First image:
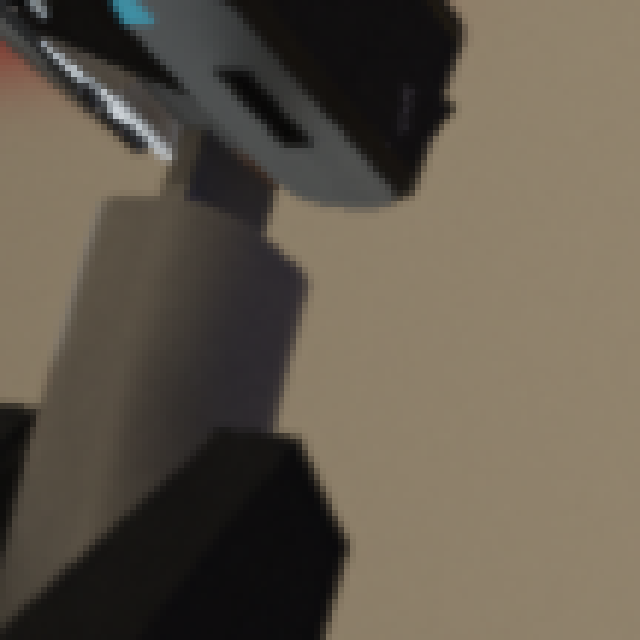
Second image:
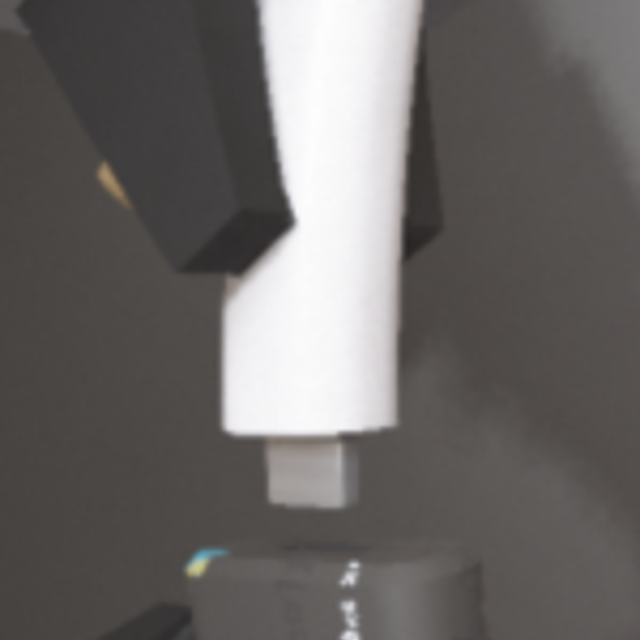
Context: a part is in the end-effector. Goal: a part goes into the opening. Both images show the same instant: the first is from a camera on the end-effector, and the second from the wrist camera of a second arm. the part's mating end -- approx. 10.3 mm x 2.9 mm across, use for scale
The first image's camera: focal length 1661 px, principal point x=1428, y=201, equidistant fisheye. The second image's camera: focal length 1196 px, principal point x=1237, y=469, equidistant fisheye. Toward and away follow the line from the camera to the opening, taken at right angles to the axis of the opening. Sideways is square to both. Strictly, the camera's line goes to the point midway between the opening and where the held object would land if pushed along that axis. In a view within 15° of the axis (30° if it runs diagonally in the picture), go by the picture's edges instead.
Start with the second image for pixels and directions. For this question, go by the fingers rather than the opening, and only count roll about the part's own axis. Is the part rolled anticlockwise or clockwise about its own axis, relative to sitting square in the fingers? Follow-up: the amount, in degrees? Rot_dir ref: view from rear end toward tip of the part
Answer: 0.0°
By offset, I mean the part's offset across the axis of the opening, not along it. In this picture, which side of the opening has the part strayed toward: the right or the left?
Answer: It has strayed toward the left.
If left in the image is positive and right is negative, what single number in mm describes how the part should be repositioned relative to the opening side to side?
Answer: -1.1 mm
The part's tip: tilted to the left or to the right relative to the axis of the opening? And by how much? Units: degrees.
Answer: 2.2° left
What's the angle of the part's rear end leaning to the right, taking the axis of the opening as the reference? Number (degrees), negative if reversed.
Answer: 2.2
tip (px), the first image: x=230, y=160
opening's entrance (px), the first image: x=264, y=108
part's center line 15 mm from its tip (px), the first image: x=175, y=349
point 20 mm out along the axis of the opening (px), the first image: x=182, y=354
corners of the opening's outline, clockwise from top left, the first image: x=214, y=70, x=244, y=69, x=313, y=145, x=283, y=145
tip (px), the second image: x=313, y=504
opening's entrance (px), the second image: x=328, y=548
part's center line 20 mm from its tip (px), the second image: x=311, y=288
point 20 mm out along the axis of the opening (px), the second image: x=314, y=336
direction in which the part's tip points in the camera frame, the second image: [-0.04, 0.99, 0.10]
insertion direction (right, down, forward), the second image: [-0.01, 0.99, 0.12]
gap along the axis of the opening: 4.5 mm
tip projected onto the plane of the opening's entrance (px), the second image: x=318, y=551
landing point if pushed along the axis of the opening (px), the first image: x=249, y=109
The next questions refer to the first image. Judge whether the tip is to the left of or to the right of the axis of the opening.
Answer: left
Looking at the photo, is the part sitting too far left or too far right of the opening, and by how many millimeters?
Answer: Too far left, 1.2 mm
